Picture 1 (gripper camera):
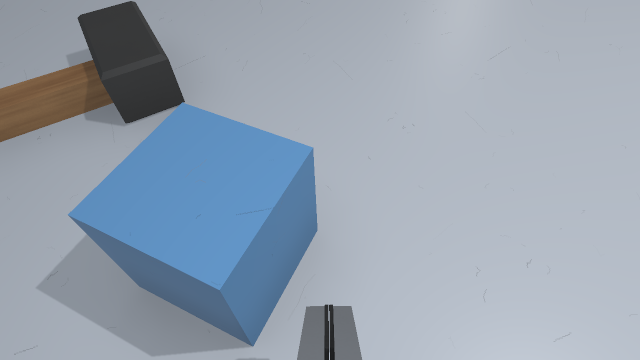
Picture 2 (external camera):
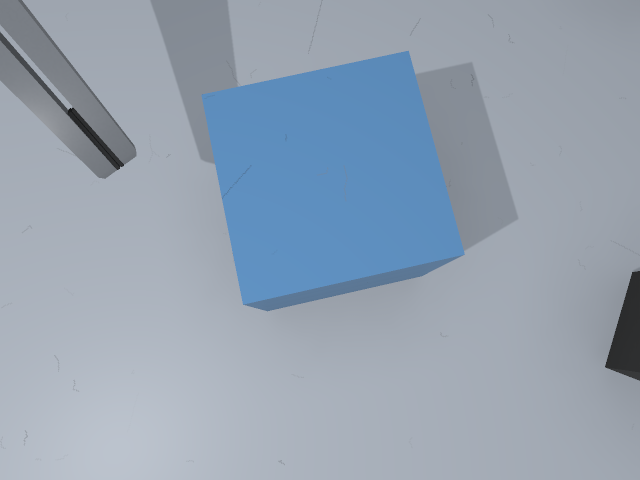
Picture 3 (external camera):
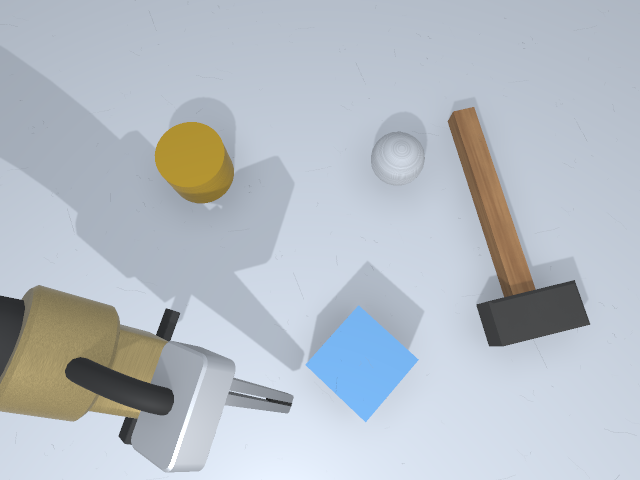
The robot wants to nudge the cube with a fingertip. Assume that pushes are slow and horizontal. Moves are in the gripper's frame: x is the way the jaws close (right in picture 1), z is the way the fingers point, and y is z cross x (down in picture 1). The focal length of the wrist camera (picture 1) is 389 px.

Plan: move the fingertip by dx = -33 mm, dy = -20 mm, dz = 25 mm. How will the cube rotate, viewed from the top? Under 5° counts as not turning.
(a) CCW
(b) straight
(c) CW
b
